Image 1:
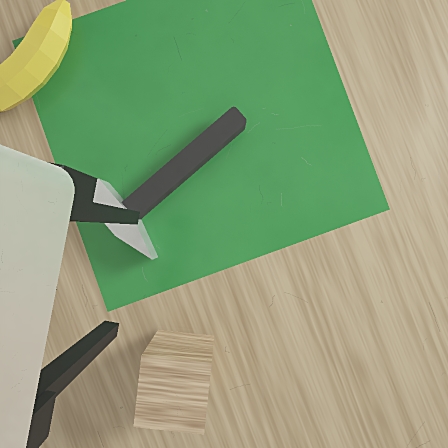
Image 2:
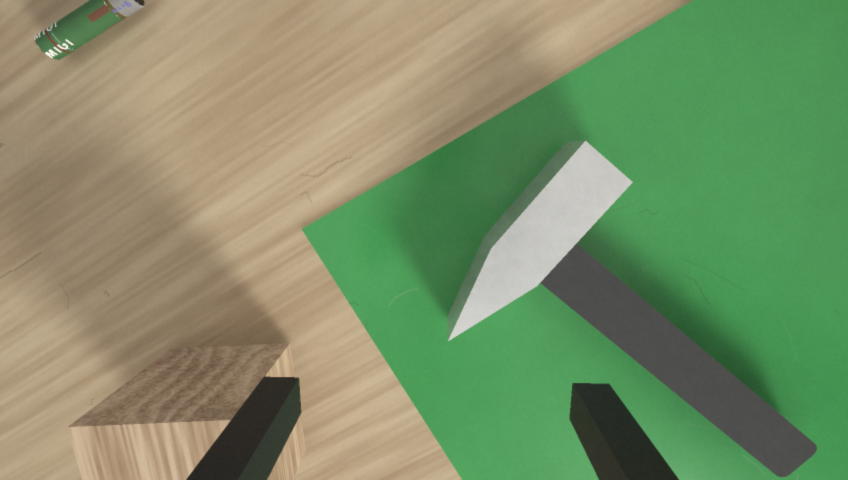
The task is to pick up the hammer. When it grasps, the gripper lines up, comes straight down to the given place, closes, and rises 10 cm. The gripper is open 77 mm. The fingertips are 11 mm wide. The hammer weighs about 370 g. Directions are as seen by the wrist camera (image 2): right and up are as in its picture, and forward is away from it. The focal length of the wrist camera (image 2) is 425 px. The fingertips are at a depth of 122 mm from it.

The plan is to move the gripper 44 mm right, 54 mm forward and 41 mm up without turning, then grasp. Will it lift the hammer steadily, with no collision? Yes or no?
Yes
